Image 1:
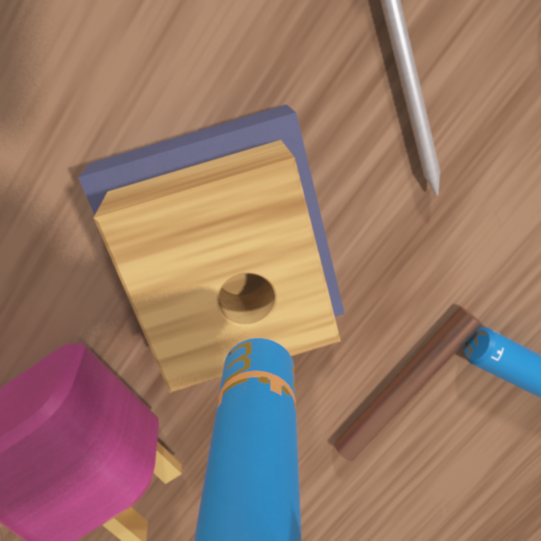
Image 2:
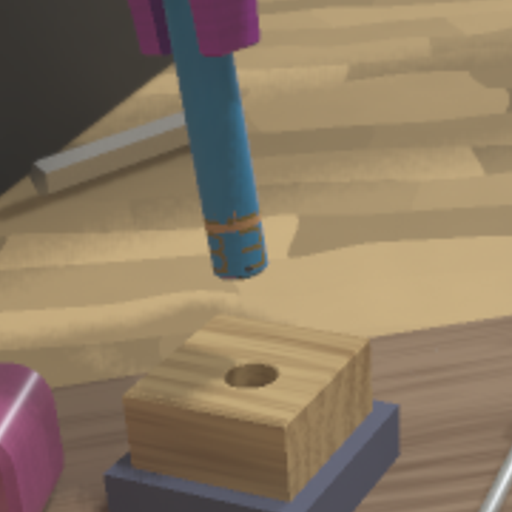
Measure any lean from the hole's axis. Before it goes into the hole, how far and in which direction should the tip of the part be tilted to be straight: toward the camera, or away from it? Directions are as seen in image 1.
2° toward the camera

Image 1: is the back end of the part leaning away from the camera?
no

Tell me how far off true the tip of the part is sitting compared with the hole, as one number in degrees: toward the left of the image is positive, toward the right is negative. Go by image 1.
-8°
